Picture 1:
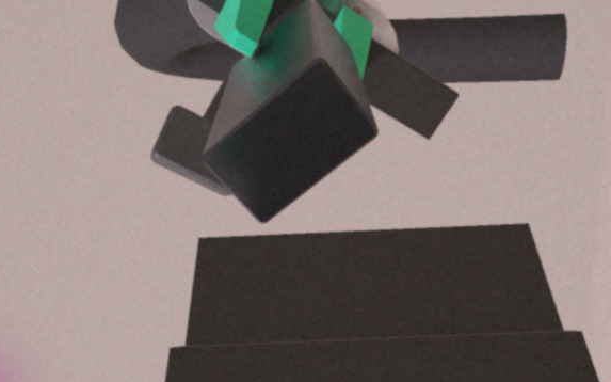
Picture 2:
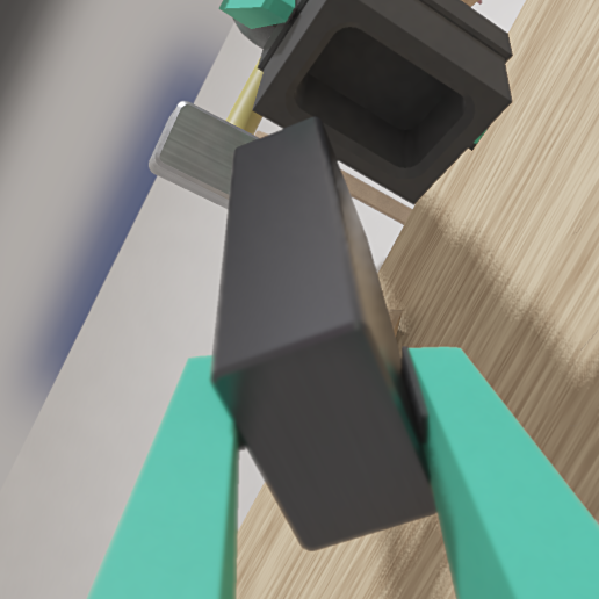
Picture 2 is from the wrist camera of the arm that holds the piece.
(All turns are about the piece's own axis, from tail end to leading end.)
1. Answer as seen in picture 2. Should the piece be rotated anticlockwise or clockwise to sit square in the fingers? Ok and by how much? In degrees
clockwise, 21 deg

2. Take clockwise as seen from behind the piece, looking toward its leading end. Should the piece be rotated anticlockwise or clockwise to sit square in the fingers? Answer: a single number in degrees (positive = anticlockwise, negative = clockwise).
-21

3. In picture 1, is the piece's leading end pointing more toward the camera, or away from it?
toward

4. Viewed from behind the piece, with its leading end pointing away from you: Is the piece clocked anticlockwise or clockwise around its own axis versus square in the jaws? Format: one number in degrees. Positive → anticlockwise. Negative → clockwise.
21
